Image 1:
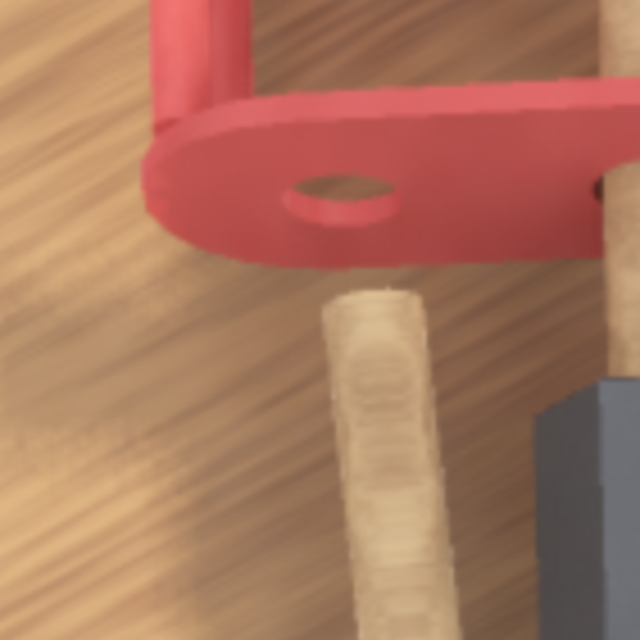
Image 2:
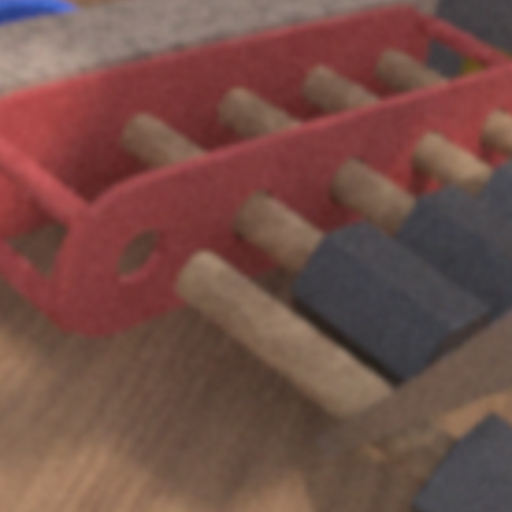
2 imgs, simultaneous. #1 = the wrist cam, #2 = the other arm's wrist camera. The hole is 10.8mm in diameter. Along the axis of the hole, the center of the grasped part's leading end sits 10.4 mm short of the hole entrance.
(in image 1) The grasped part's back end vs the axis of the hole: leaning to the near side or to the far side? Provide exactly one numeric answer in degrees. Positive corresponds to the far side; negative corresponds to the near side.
2.3
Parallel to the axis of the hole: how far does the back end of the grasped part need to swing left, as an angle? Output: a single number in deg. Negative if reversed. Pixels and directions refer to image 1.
5.4
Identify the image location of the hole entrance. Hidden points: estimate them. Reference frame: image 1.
(344, 200)
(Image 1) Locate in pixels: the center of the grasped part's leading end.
(372, 306)
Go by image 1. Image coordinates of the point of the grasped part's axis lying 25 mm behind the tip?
(404, 590)
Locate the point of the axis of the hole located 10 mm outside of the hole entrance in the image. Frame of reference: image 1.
(346, 311)
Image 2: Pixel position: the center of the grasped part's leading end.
(194, 274)
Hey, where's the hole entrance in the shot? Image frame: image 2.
(142, 256)
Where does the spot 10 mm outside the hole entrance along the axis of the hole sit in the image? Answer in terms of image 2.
(180, 286)
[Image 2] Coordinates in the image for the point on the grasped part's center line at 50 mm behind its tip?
(430, 455)
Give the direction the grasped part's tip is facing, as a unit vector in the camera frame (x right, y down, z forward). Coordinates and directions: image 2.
[-0.65, -0.58, 0.50]
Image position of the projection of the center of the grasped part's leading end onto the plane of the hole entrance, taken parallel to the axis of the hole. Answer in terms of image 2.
(154, 242)
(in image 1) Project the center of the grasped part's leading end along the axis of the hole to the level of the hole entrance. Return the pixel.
(370, 190)
